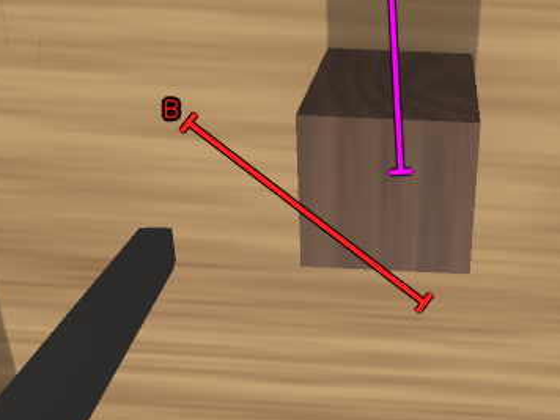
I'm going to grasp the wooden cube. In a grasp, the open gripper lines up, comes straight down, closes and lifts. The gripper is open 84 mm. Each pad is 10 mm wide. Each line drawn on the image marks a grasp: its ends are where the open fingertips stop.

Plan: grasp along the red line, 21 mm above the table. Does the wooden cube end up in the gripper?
No
